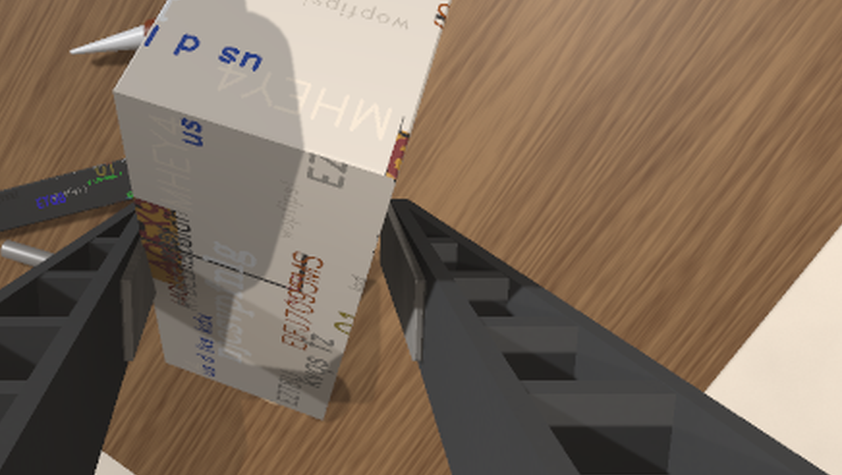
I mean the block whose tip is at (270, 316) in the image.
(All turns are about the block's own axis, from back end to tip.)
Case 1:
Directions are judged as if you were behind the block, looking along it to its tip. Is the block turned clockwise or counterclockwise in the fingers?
clockwise
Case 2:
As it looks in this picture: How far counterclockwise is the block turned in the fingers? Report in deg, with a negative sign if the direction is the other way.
-19
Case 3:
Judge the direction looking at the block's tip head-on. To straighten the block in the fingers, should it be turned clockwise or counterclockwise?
clockwise
